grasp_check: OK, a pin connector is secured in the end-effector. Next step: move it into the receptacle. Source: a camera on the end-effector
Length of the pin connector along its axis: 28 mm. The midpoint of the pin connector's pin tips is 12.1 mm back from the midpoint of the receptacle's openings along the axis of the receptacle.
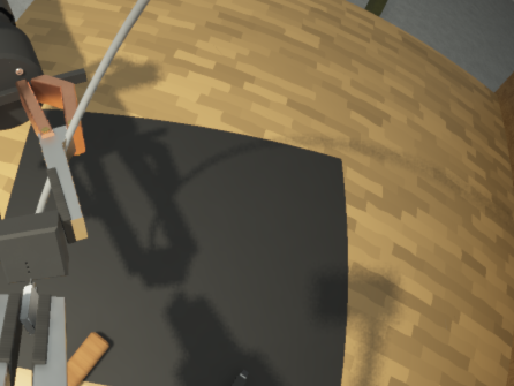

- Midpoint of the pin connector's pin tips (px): x=34, y=283
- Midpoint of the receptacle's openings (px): x=27, y=267
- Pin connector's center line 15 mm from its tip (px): x=31, y=305
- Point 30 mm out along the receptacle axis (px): x=21, y=310
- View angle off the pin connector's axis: 37 deg
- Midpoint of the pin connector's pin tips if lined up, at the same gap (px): x=25, y=283
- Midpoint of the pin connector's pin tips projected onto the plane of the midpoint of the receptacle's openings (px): x=36, y=267

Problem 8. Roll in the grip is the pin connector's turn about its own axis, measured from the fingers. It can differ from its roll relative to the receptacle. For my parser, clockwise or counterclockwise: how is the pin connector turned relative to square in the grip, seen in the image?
counterclockwise

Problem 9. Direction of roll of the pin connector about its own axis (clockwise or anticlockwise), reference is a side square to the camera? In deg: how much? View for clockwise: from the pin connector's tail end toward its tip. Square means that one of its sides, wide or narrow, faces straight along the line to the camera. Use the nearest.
32 deg anticlockwise

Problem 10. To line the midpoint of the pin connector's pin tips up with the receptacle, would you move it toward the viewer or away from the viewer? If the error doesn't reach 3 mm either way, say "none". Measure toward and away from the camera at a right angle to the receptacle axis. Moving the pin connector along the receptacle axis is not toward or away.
none

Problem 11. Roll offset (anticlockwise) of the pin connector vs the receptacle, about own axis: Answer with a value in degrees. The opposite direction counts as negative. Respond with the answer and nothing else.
13
